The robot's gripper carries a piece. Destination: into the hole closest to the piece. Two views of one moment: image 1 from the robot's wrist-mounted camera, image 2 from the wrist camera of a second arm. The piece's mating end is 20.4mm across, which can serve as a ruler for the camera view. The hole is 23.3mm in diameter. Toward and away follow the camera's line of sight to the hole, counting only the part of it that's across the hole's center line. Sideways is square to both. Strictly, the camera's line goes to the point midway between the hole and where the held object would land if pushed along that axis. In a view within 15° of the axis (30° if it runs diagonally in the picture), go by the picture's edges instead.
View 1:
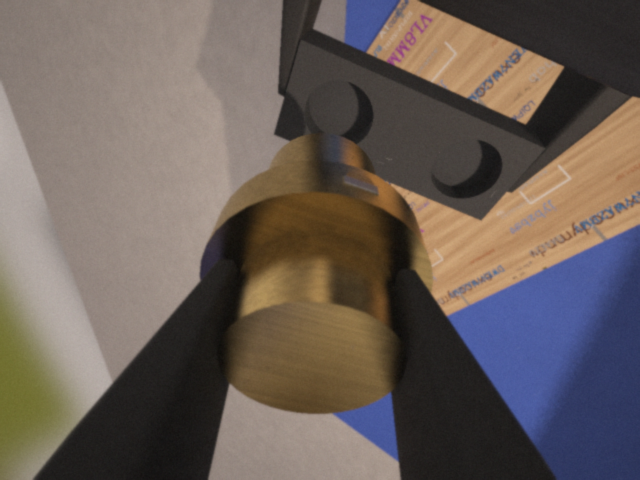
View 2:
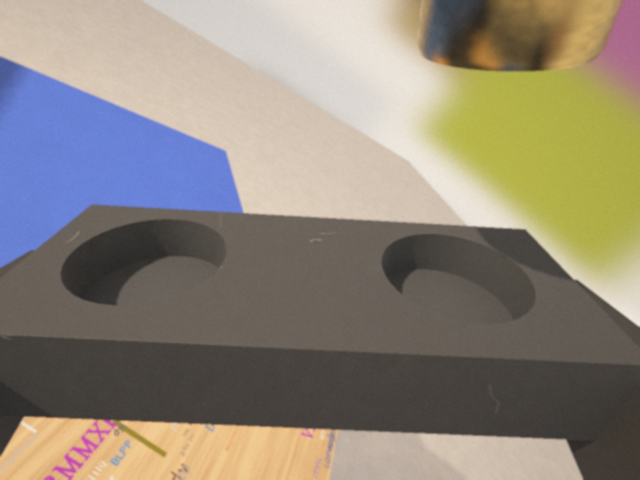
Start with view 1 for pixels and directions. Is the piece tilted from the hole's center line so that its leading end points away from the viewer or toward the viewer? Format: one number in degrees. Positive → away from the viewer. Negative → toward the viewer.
6

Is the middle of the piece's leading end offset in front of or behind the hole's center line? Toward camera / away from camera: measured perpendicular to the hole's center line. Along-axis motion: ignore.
behind

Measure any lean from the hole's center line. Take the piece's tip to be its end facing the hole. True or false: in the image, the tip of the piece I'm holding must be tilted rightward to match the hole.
True

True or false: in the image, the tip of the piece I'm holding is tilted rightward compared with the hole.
False
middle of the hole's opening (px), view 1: (338, 116)
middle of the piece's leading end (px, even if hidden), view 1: (322, 171)
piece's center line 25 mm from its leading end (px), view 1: (319, 223)
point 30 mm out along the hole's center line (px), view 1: (323, 159)
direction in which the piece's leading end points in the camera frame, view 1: [0.03, -0.61, 0.79]
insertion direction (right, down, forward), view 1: [0.18, -0.65, 0.74]
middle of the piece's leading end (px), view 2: (502, 51)
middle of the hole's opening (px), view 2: (454, 271)
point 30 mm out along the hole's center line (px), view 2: (520, 61)
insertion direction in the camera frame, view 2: [-0.06, 0.85, 0.52]
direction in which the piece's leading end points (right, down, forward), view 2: [0.06, 0.79, 0.61]
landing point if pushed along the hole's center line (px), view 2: (442, 259)
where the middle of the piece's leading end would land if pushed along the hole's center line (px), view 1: (337, 125)

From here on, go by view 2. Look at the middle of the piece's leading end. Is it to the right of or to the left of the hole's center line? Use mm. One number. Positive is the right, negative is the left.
-2.3

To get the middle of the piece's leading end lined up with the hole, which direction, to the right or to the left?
right
